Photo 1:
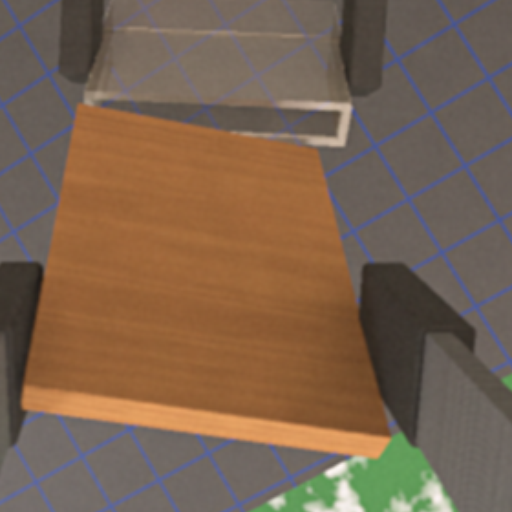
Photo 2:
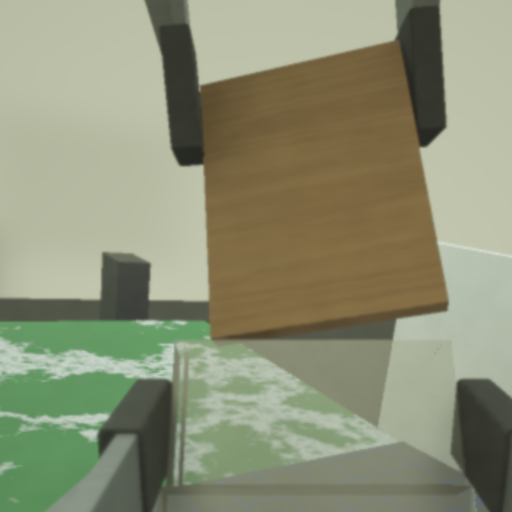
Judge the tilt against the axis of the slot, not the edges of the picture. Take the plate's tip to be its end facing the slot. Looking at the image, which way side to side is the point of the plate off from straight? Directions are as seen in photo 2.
Right
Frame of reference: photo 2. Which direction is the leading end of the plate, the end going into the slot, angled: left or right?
right
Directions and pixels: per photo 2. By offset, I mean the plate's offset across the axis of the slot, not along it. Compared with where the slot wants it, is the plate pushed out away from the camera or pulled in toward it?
Pushed out
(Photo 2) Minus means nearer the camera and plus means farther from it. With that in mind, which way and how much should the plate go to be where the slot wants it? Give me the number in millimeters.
-1.4 mm
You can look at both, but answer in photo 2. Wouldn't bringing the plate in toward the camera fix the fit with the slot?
Yes
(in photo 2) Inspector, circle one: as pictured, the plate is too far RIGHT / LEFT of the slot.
Right
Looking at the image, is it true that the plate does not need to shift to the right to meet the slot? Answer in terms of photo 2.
Yes
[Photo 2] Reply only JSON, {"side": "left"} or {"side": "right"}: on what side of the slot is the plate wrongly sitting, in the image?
{"side": "right"}
